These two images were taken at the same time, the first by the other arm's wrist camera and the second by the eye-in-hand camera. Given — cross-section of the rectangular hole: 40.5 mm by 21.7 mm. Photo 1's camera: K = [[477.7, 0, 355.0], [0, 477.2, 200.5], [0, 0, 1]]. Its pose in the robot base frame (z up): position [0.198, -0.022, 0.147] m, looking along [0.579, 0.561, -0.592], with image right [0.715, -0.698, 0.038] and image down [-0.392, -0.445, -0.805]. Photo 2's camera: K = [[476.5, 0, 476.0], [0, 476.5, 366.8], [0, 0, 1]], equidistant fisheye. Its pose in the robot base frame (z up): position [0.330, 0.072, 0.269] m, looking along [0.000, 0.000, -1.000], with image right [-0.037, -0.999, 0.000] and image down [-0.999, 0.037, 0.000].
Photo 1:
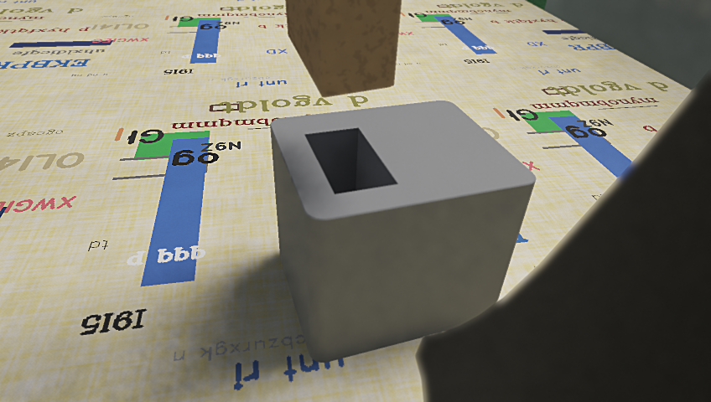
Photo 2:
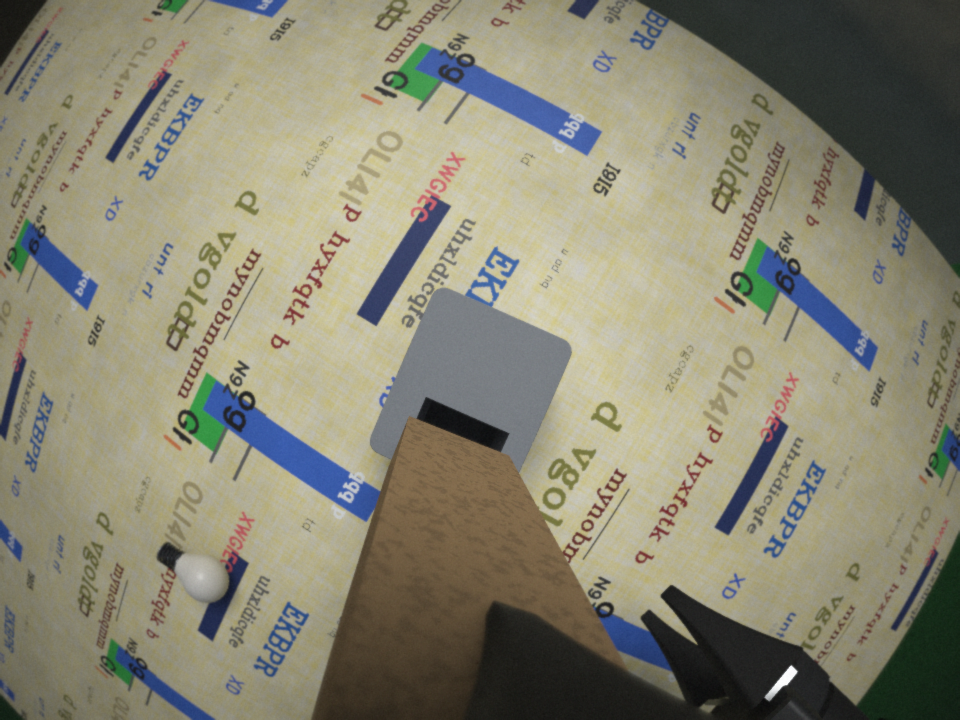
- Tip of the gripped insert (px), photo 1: (337, 61)
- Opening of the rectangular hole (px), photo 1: (347, 157)
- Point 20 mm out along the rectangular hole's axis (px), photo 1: (349, 105)
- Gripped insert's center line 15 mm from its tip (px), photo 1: (336, 13)
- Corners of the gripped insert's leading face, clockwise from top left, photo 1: (291, 39), (347, 32), (389, 87), (324, 97)
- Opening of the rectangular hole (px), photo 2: (457, 437)
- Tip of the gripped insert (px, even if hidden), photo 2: (448, 461)
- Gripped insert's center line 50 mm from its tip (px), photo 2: (453, 512)
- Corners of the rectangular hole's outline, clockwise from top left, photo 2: (425, 396), (509, 433), (489, 476), (406, 440)
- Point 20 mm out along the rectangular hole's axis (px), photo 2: (456, 444)
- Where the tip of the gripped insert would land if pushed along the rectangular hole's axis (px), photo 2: (453, 445)
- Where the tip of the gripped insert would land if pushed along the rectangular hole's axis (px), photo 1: (335, 158)

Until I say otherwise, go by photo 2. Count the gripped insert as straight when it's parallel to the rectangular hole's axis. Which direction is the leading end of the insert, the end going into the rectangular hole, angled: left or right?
left

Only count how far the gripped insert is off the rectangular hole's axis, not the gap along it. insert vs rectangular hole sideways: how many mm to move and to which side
2.1 mm, right

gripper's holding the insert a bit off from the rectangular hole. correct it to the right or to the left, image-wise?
to the right

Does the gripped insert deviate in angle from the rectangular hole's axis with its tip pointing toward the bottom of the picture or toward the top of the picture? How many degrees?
Up, 5°

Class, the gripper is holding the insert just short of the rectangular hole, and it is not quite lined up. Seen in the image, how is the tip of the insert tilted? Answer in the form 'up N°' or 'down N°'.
up 5°

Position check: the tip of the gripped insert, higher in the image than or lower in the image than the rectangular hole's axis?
Lower

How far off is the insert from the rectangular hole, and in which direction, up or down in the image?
3.9 mm down

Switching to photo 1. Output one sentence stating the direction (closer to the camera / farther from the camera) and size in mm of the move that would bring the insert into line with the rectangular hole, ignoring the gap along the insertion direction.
Move it 1.0 mm farther from the camera.

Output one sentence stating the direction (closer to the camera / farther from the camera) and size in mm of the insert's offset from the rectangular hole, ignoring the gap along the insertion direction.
The insert is 1.0 mm closer to the camera.
